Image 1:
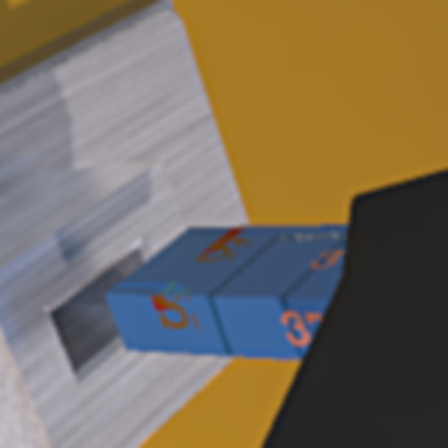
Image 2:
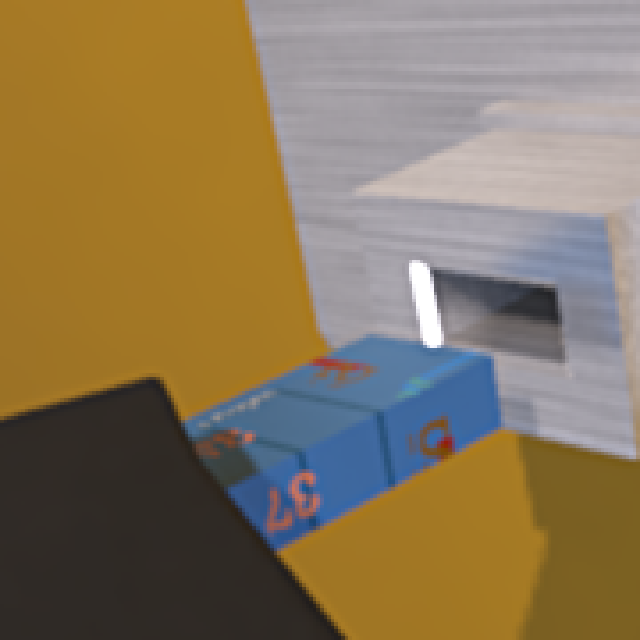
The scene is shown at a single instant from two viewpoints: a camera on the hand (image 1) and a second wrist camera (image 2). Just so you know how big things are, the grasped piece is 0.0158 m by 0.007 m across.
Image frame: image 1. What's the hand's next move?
Tilt the grasped piece's back end 2° toward the top of the picture, pivoting on its tip. Move the grasped piece 2 mm toward the bottom of the picture and 1 mm to the far side. Then push it straight in.
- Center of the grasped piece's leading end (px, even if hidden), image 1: [155, 287]
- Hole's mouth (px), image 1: [112, 307]
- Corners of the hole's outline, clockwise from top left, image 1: [54, 312], [143, 245], [165, 303], [80, 373]
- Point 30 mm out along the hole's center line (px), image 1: [320, 303]
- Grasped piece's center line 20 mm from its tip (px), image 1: [301, 289]
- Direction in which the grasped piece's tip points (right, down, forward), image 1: [-0.89, 0.02, 0.45]
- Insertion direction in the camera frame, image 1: [-0.88, 0.05, 0.47]
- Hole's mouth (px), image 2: [489, 319]
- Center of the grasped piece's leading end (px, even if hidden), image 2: [437, 377]
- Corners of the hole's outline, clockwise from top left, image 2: [420, 272], [549, 290], [561, 368], [433, 345]
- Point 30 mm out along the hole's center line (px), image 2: [259, 445]
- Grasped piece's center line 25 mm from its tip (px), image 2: [236, 479]
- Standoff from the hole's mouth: 8 mm
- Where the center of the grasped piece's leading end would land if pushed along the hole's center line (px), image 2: [495, 344]
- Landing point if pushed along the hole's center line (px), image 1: [103, 289]
